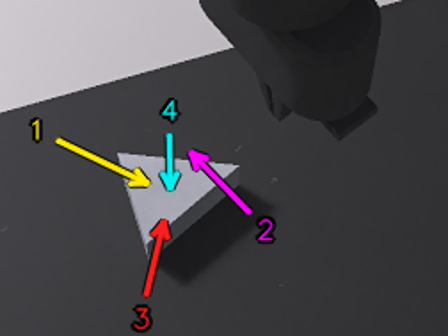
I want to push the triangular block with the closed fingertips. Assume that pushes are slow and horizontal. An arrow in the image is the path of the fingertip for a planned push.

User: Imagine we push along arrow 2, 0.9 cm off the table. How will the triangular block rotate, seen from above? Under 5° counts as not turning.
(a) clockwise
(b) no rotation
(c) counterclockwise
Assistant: c
